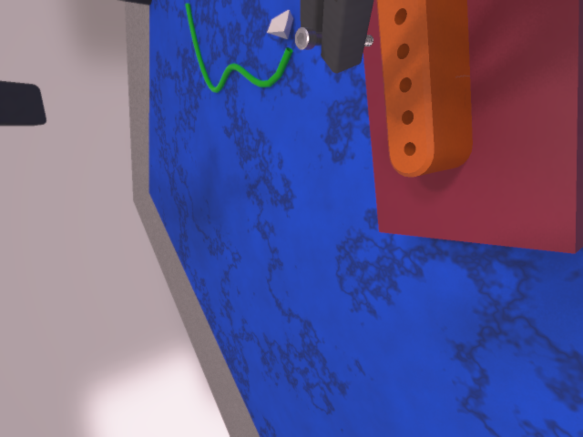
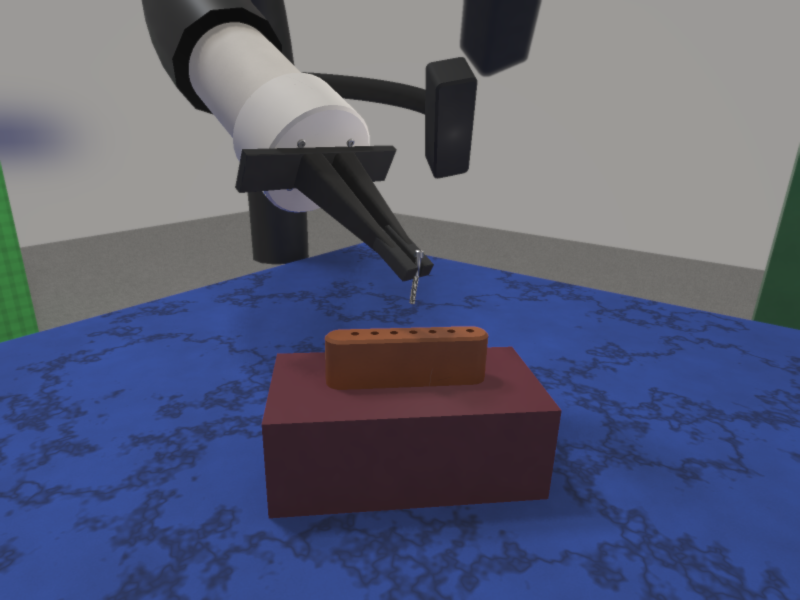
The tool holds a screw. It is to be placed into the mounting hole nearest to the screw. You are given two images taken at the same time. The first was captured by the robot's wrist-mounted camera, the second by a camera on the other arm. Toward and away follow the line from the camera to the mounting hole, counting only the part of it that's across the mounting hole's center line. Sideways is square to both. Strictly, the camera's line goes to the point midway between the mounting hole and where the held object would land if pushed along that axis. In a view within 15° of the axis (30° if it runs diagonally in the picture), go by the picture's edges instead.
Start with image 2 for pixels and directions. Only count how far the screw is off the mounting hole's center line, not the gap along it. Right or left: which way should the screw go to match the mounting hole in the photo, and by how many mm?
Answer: Right, 1.3 mm
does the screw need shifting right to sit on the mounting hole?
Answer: yes
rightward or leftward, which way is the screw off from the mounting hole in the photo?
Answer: leftward
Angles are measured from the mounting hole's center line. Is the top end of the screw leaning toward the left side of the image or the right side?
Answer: Right side
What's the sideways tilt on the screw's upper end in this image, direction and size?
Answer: Right, 6°
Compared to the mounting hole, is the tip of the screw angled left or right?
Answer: Left.
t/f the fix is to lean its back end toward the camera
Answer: true
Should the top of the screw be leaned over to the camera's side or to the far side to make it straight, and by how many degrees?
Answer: To the camera's side, 5 degrees.
